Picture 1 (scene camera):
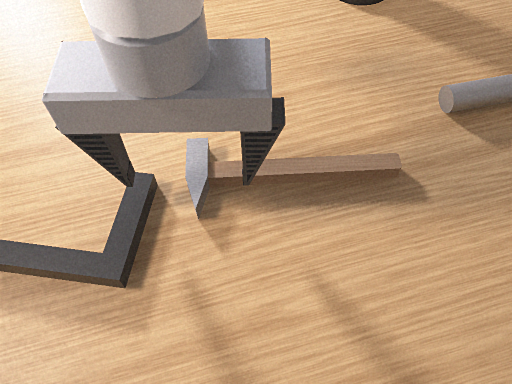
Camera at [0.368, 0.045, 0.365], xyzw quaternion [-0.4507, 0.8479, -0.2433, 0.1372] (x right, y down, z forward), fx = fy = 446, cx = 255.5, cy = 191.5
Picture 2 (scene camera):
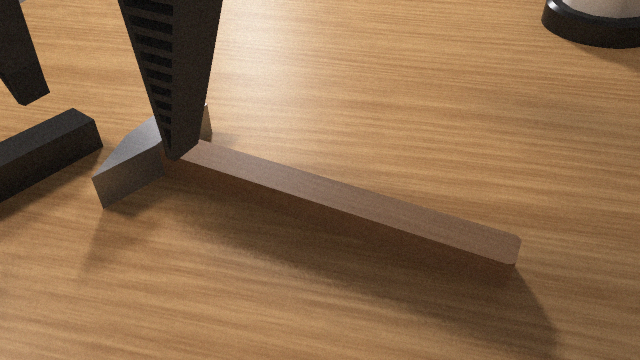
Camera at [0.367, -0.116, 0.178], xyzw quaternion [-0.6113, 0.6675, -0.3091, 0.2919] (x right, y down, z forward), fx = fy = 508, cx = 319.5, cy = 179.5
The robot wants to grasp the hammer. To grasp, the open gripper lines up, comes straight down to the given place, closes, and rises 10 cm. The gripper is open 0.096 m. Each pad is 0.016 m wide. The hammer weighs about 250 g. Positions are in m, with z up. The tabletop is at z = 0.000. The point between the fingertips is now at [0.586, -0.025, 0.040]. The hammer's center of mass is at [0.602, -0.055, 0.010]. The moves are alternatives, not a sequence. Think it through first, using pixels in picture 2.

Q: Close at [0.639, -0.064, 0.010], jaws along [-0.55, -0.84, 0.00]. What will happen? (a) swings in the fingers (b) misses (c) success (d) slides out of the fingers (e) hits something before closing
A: Open fingertips: [144, 95] and [268, 133]
Their height above the table: 0.010 m
Way in: clear.
The fingers overlap it by 0.011 m from their tips.
Width at the pads: 0.020 m
Once gripped, the pads press on it head-on.
Weight: about 250 g
Center of mass: [179, 149], 0.035 m horizontally from the middle of where it's gripped
The pads can hold that.
Answer: c

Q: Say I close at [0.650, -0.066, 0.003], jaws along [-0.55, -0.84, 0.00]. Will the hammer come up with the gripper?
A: Open fingertips: [153, 96] and [273, 133]
Their height above the table: 0.003 m
Way in: clear.
Between the pads: nothing. They close 0.006 m to the side of it.
Answer: No.

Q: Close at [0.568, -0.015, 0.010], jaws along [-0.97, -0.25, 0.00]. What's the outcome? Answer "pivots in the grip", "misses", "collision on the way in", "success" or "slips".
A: Open fingertips: [91, 142] and [91, 263]
Their height above the table: 0.010 m
Way in: a finger hits the L-shaped piece at [72, 130].
Answer: collision on the way in

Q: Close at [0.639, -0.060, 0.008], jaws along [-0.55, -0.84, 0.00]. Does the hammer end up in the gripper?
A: Open fingertips: [140, 98] and [262, 137]
Their height above the table: 0.008 m
Way in: clear.
The fingers overlap it by 0.013 m from their tips.
Width at the pads: 0.020 m
Once gripped, the pads press on it head-on.
Weight: about 250 g
Center of mass: [179, 149], 0.034 m horizontally from the middle of where it's gripped
The pads can hold that.
Answer: Yes

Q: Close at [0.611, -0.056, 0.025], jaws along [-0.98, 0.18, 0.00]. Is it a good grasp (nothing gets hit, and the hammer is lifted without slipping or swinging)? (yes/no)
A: Open fingertips: [148, 172] and [203, 77]
Their height above the table: 0.025 m
Way in: clear.
Between the pads: nothing. They close 0.004 m short of it.
Answer: no

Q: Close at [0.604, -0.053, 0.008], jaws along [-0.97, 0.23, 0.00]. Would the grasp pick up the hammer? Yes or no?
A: Open fingertips: [142, 208] and [205, 106]
Their height above the table: 0.008 m
Way in: clear.
The fingers overlap it by 0.013 m from their tips.
Width at the pads: 0.054 m
Once gripped, the pads press on it about 15° from head-on.
Weight: about 250 g
Center of mass: [179, 149], 0.010 m horizontally from the middle of where it's gripped
The pads can hold that.
Answer: Yes
